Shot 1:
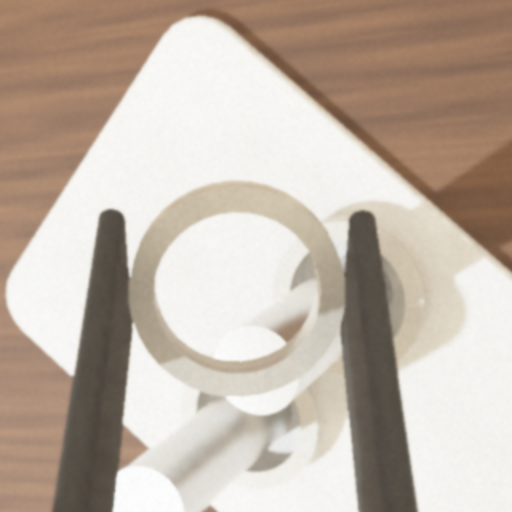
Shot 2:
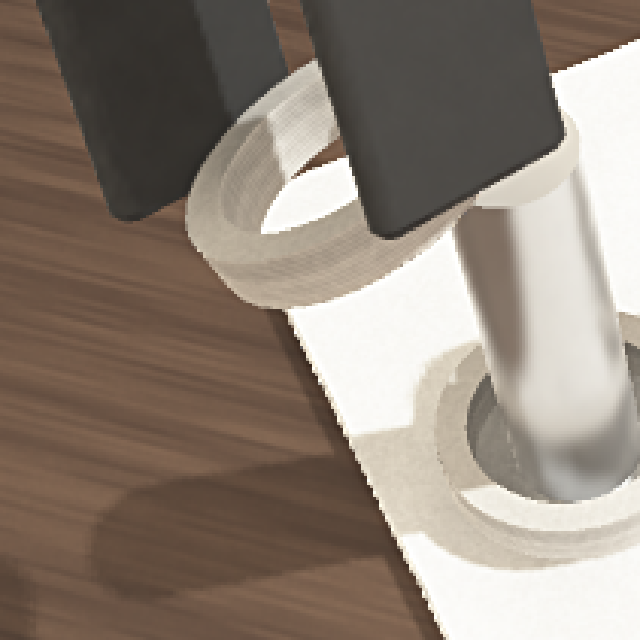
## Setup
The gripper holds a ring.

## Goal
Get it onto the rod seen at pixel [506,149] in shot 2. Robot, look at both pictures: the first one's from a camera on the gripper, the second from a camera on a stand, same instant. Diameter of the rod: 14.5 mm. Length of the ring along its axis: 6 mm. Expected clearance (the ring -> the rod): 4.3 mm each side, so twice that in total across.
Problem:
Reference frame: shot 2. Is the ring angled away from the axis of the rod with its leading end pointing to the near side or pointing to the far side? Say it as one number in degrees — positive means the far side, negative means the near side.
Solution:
-18

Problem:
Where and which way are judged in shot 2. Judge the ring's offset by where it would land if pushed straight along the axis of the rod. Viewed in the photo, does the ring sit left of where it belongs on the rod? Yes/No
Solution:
Yes

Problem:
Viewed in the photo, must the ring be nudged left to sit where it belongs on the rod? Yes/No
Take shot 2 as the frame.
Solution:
No

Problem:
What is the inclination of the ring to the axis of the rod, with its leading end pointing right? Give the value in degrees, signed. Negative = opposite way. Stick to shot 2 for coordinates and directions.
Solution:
18

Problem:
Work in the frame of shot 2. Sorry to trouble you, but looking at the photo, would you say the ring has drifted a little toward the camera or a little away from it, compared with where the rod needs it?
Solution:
toward

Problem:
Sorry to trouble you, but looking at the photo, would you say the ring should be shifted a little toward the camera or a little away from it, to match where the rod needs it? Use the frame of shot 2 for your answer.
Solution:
away
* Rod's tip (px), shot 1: [255, 370]
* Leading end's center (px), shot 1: [236, 284]
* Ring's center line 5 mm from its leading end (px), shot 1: [237, 293]
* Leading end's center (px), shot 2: [368, 189]
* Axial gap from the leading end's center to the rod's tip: 11.8 mm
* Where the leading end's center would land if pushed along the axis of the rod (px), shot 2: [394, 271]
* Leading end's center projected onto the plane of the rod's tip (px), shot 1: [267, 265]

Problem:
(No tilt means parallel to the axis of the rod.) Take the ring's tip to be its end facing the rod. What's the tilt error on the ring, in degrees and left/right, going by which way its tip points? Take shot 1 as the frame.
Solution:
25° left
